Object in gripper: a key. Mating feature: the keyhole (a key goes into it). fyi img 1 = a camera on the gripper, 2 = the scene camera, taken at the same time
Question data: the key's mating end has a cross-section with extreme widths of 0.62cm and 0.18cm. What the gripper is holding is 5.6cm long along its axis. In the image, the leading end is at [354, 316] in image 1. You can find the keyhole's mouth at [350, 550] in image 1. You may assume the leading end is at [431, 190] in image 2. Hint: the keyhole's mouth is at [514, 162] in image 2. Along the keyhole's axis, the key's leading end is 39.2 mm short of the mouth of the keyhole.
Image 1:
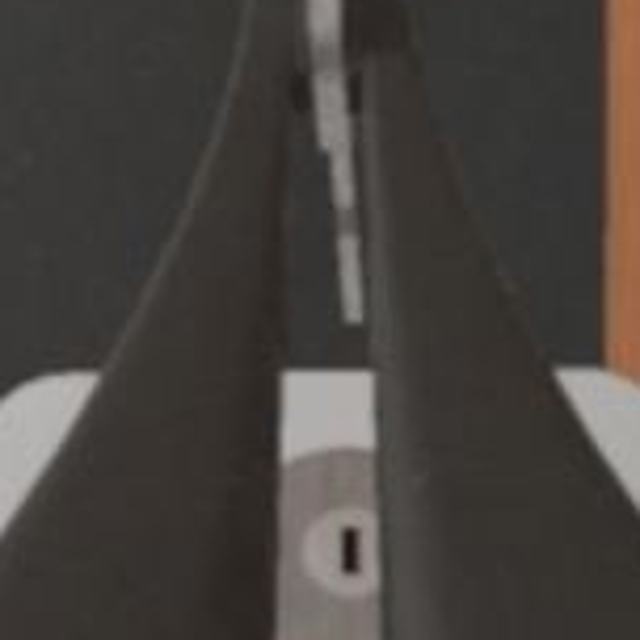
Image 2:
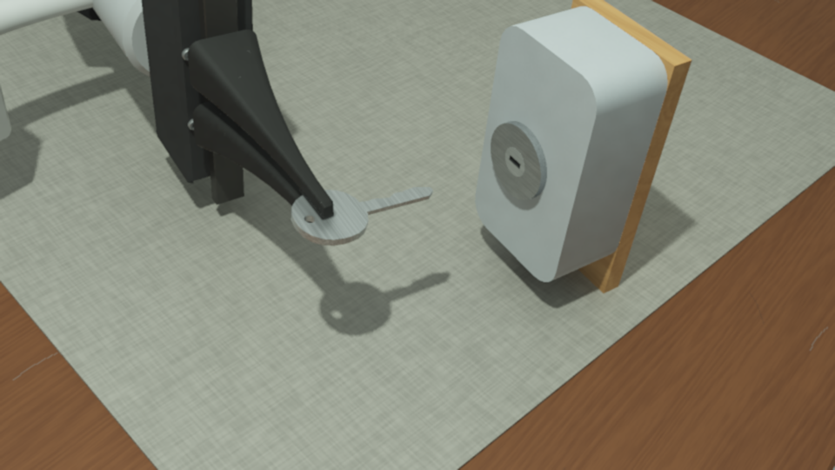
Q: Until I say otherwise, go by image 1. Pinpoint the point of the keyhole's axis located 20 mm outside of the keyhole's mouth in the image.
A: [352, 433]

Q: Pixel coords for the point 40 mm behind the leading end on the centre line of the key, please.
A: [331, 38]

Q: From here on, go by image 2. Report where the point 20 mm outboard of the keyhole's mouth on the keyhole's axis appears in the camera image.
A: [473, 176]

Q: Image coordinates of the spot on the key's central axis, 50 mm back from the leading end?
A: [311, 221]

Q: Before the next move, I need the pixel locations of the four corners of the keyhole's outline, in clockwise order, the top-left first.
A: [510, 154], [520, 164], [519, 169], [509, 159]

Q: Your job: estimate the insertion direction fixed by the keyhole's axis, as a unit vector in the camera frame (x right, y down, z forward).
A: [0.83, -0.32, 0.45]

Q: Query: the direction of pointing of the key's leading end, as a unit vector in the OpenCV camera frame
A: [0.85, -0.24, 0.47]

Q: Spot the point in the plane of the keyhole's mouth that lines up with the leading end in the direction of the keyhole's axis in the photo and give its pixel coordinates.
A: [513, 160]

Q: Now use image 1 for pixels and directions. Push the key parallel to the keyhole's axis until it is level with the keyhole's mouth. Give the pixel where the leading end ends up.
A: [350, 556]

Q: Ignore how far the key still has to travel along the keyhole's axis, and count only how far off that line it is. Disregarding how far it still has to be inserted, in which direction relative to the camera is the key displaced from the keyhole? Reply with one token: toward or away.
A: toward

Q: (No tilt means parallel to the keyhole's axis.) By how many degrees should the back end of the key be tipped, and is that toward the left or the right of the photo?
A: 4°, toward the right.

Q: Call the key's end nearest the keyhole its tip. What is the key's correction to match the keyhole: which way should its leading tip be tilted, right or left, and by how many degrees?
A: Left, 4 degrees

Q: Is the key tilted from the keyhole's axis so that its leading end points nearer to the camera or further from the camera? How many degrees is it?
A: Further, 3°

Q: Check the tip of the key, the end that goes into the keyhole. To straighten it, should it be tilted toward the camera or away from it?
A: Toward the camera
